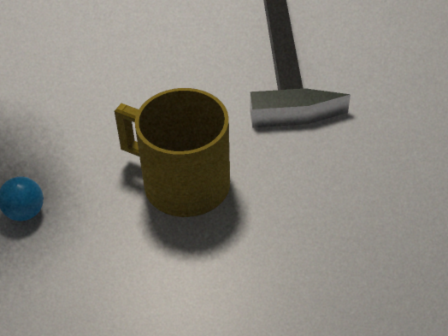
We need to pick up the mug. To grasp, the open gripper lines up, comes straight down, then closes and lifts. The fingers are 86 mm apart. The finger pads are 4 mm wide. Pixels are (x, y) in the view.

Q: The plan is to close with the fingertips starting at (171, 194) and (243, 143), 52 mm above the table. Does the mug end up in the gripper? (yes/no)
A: no
